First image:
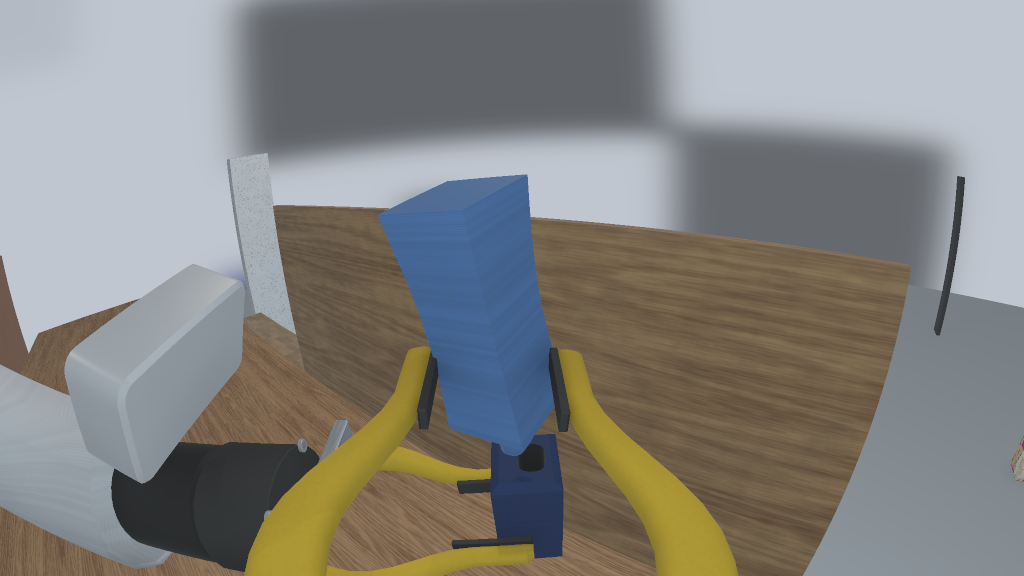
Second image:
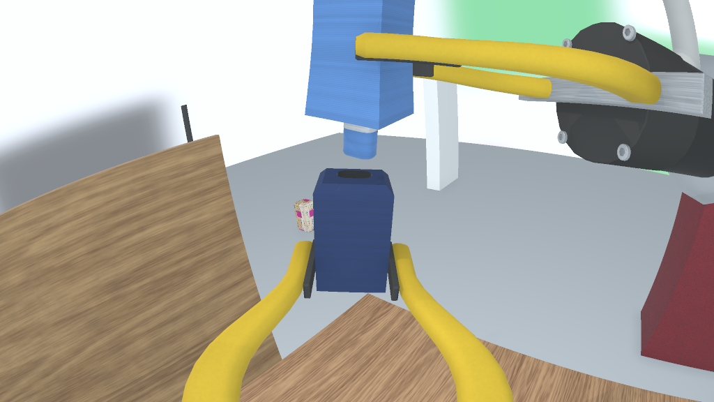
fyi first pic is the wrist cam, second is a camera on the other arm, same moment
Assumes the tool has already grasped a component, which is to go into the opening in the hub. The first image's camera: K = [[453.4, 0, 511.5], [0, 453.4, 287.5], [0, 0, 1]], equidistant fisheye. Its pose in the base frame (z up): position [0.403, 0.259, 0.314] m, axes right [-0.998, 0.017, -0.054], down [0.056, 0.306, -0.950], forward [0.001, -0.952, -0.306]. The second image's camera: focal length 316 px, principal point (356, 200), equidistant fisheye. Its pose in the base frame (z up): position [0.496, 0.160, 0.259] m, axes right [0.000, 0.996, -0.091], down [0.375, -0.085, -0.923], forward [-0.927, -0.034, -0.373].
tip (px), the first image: (517, 443)
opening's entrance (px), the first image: (531, 457)
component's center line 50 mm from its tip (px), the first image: (474, 278)
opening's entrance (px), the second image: (354, 174)
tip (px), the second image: (359, 153)
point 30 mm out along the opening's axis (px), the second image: (357, 78)
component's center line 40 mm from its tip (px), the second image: (365, 16)
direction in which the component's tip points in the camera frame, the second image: [-0.03, 0.86, 0.50]
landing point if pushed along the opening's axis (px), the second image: (358, 177)
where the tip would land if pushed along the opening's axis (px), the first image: (519, 461)
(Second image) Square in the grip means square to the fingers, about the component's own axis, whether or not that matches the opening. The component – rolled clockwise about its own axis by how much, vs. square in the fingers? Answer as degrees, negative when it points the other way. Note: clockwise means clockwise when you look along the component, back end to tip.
32
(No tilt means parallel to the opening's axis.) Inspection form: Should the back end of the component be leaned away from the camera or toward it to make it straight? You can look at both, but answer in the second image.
The back end should be leaned 7° away from the camera.
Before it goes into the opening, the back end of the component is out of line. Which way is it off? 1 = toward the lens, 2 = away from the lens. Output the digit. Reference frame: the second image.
1
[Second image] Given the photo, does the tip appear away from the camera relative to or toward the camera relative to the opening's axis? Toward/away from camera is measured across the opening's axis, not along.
toward
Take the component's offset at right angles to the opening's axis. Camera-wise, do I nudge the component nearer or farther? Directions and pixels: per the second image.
farther
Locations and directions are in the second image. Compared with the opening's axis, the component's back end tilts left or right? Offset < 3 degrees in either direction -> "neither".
neither
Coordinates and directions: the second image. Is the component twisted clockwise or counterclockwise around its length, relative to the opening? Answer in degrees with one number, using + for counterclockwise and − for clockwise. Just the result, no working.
-32
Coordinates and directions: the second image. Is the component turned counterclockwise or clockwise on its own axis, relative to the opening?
clockwise
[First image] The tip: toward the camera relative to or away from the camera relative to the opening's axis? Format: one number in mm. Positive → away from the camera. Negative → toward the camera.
-1.4
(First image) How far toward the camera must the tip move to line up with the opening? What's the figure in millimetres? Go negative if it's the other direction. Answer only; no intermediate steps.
-1.4
